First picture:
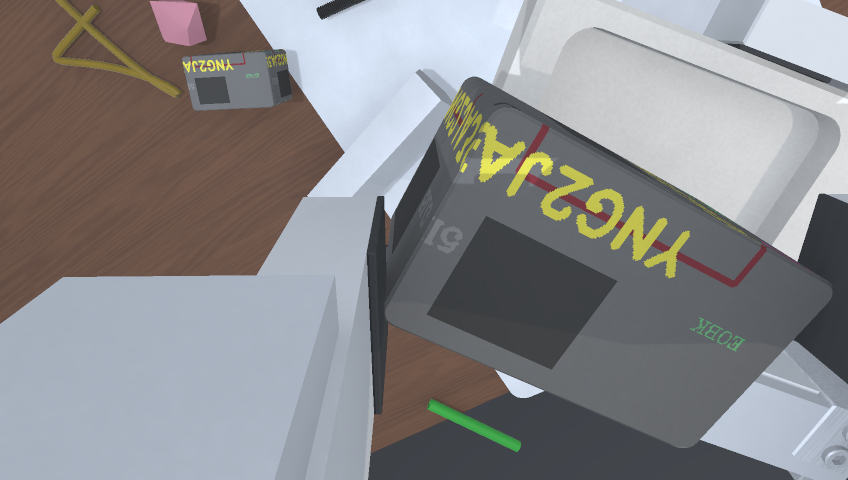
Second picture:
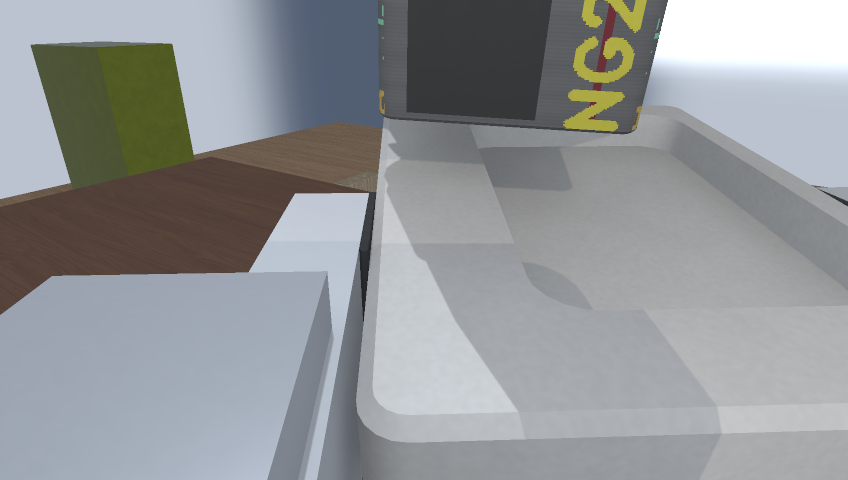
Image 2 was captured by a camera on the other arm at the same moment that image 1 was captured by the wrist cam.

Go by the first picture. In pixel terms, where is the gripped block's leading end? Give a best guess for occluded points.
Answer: (547, 215)
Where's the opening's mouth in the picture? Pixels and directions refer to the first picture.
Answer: (667, 168)
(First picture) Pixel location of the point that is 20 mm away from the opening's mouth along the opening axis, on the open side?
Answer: (716, 201)
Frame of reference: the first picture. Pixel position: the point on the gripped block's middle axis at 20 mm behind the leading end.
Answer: (576, 257)
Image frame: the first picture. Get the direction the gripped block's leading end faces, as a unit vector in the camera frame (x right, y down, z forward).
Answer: [-0.02, -0.39, 0.92]
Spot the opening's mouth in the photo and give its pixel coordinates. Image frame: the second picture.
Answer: (628, 176)
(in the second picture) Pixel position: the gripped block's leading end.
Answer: (501, 77)
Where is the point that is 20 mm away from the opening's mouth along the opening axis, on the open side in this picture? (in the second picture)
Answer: (661, 26)
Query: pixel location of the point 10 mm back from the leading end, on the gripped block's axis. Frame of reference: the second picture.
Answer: (508, 14)
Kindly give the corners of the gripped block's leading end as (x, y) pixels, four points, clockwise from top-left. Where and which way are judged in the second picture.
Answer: (426, 44), (575, 52), (635, 135), (380, 118)
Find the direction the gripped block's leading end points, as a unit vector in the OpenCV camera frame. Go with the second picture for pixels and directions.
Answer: [-0.03, 0.86, 0.51]
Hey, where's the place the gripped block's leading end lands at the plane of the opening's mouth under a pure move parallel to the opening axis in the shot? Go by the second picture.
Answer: (498, 128)
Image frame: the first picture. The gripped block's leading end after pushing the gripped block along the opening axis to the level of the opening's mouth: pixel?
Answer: (538, 199)
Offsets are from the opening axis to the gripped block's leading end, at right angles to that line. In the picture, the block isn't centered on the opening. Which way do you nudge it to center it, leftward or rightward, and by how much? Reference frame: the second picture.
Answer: Rightward, 21.2 mm
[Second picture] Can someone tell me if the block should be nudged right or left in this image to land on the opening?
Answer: It should be nudged right.
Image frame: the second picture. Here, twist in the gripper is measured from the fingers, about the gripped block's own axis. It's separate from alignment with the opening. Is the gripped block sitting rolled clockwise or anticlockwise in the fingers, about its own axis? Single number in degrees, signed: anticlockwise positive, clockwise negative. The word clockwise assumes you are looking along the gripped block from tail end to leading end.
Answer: -28
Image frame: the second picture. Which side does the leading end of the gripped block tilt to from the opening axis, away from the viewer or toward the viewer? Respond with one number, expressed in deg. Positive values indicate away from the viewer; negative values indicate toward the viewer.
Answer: 1
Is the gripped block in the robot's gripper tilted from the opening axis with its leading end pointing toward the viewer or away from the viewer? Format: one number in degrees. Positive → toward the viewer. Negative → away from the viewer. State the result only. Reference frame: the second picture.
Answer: -1
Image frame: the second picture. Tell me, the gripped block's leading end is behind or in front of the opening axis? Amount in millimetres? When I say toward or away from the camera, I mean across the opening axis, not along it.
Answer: 17.3 mm behind
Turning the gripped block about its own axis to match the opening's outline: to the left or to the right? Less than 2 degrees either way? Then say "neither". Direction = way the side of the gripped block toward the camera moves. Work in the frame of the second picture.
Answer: right
